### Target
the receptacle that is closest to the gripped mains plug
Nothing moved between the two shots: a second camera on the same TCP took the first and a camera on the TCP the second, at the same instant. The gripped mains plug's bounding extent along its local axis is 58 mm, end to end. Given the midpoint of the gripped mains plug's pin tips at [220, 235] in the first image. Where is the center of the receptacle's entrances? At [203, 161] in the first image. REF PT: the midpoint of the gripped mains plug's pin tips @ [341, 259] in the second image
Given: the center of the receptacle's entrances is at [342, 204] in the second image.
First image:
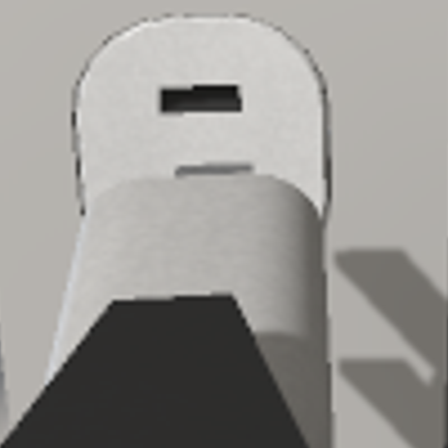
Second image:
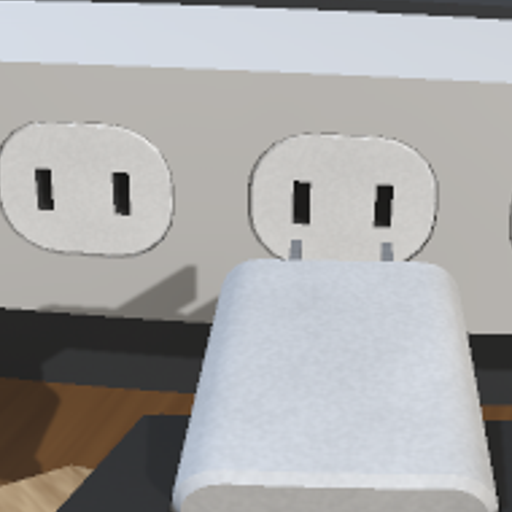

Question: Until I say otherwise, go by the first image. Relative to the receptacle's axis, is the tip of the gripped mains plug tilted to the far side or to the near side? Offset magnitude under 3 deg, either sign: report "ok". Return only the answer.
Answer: ok
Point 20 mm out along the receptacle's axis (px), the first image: [200, 273]
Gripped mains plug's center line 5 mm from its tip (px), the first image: [218, 266]
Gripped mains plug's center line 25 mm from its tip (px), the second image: [338, 357]
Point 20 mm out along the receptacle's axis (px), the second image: [341, 272]
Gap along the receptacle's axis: 13.9 mm
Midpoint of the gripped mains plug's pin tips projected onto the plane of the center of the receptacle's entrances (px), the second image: [341, 214]
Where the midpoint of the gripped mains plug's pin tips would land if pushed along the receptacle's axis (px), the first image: [220, 160]
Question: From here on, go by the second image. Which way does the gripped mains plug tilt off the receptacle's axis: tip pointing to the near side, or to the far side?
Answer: Far side
